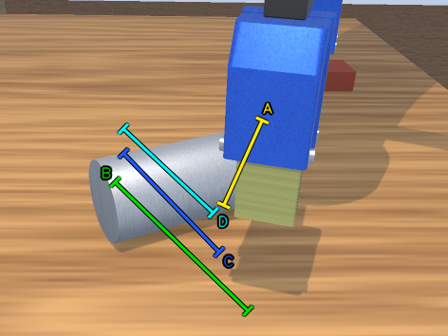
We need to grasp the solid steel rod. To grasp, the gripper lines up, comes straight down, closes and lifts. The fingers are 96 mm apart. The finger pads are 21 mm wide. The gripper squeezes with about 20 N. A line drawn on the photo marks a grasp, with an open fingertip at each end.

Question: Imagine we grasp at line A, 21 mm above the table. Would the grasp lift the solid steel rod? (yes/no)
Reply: no
